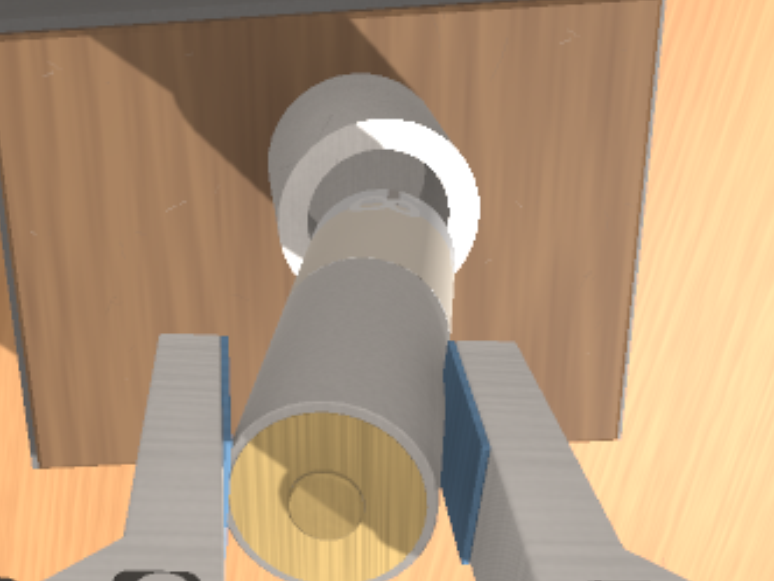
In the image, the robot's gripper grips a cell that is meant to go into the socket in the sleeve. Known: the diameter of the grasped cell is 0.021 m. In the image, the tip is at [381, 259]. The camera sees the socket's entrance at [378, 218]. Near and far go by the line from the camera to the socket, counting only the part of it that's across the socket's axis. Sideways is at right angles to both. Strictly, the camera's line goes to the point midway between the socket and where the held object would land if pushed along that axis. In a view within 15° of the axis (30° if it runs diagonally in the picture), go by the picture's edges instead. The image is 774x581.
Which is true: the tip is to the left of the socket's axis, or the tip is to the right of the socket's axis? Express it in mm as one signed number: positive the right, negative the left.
-1.7
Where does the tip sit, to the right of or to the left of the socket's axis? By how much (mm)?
1.7 mm left
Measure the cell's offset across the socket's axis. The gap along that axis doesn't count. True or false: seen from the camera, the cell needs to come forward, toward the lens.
True
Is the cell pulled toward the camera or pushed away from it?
pushed
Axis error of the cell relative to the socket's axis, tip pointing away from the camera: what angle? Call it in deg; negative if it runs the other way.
+5
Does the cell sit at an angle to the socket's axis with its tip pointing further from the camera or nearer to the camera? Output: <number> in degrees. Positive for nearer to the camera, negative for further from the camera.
-5
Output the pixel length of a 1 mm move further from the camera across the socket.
6.2
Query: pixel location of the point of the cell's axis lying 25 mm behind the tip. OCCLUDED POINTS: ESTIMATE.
[366, 324]
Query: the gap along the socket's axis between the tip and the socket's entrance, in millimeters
10.7
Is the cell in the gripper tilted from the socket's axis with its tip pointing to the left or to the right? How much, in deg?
11° right
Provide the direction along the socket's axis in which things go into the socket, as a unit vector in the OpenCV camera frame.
[0.02, -0.44, 0.90]
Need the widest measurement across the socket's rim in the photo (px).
144
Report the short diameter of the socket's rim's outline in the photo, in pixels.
133
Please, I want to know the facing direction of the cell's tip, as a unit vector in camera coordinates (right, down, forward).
[0.22, -0.43, 0.88]
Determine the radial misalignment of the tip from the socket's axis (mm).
2.7
